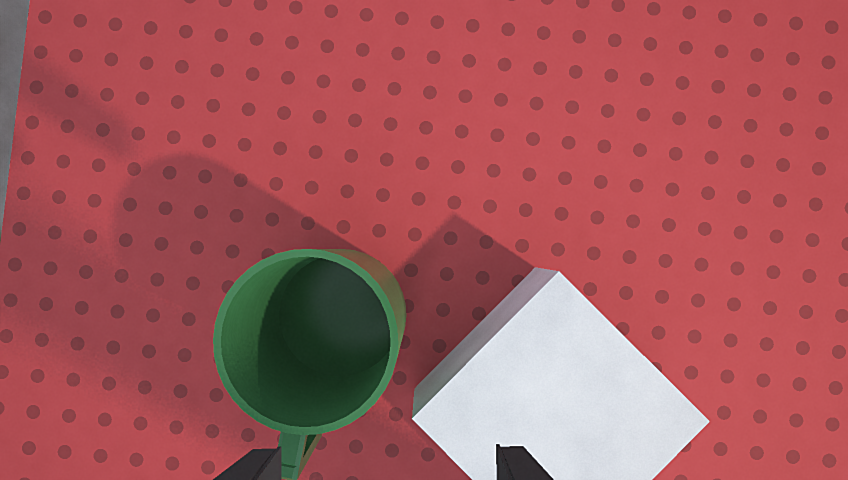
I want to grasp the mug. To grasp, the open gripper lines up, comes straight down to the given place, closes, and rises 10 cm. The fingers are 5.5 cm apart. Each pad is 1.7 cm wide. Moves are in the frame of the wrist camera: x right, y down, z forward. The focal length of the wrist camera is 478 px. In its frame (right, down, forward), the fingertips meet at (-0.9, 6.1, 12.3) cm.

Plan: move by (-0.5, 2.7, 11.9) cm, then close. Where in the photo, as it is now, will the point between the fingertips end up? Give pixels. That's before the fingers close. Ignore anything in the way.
(395, 413)

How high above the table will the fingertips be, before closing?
6.2 cm

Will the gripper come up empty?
Yes.
